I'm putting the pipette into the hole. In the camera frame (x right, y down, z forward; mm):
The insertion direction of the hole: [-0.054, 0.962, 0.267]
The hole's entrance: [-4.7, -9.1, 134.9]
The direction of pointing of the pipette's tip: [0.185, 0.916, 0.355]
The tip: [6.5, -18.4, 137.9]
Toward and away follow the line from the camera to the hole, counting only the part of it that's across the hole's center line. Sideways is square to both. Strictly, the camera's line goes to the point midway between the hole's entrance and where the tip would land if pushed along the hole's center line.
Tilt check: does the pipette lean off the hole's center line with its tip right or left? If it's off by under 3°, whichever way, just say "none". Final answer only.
Right
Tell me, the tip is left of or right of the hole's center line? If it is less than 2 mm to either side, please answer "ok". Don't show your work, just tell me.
Right
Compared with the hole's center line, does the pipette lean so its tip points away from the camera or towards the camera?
Away
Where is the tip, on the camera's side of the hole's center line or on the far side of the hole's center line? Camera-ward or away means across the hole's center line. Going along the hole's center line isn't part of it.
Far side
